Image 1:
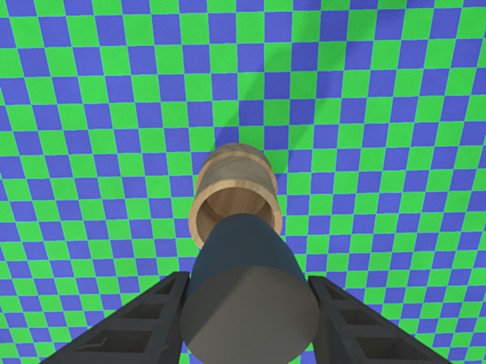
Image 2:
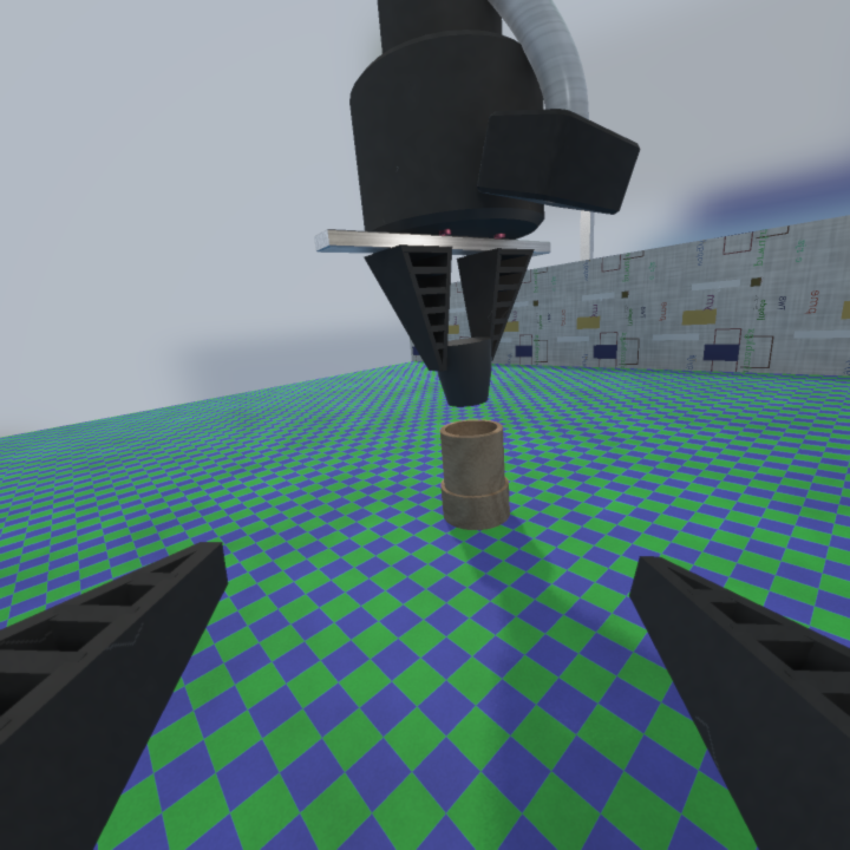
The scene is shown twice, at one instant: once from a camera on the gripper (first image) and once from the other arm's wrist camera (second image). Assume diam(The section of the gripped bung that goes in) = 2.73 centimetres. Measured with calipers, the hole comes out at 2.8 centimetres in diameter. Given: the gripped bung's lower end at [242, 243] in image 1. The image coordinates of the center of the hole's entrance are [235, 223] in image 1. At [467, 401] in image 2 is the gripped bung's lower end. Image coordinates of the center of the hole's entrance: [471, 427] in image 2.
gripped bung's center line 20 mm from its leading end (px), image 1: [246, 288]
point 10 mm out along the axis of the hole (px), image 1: [235, 238]
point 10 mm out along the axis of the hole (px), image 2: [469, 409]
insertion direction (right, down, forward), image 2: [0.09, 0.96, 0.26]
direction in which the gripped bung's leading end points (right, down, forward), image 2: [0.13, 0.95, 0.29]
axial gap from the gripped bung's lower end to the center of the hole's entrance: 14.9 mm
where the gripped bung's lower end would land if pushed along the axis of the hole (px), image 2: [469, 428]
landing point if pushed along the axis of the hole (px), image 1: [241, 221]
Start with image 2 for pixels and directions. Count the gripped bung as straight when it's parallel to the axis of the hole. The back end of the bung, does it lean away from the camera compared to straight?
No
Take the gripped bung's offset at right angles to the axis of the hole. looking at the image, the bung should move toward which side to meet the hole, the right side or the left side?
the right side
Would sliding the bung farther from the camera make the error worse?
No
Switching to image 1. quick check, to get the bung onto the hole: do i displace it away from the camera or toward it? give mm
away from the camera, 1.0 mm
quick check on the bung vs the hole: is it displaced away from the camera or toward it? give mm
toward the camera, 1.0 mm
